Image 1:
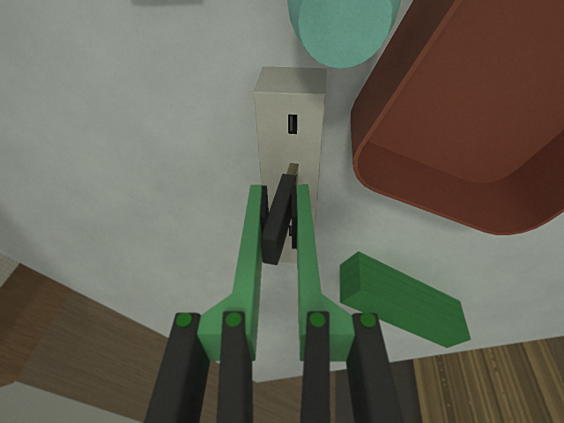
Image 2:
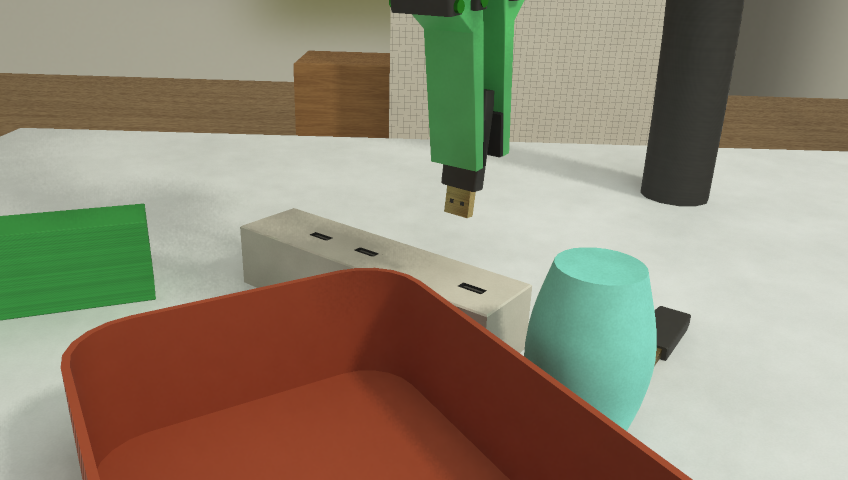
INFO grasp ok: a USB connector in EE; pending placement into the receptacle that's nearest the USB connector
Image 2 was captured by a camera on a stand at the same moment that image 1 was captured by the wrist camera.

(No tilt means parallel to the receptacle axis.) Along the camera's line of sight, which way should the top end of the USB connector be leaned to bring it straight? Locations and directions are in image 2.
Toward the camera
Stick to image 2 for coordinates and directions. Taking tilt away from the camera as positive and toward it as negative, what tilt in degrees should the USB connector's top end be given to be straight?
-5°
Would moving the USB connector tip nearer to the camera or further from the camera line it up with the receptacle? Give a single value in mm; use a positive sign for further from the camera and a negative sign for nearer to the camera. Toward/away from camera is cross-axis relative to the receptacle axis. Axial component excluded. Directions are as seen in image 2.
-0.4
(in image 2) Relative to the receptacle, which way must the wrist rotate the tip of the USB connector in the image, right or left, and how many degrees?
Right, 4 degrees
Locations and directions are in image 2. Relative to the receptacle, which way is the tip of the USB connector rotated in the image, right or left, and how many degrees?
Left, 4 degrees
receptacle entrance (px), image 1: (292, 124)
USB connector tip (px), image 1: (294, 172)
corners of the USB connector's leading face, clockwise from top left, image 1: (289, 162), (298, 163), (298, 181), (289, 180)
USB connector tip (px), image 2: (458, 214)
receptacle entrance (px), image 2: (472, 288)
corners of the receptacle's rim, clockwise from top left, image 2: (456, 286), (463, 282), (487, 290), (481, 294)
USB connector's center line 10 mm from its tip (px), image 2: (461, 191)
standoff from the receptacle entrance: 34.3 mm
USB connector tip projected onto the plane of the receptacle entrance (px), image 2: (454, 286)
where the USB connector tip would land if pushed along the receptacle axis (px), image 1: (299, 135)
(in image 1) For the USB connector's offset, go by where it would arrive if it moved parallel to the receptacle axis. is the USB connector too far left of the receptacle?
no
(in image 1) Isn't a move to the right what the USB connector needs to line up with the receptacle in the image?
No
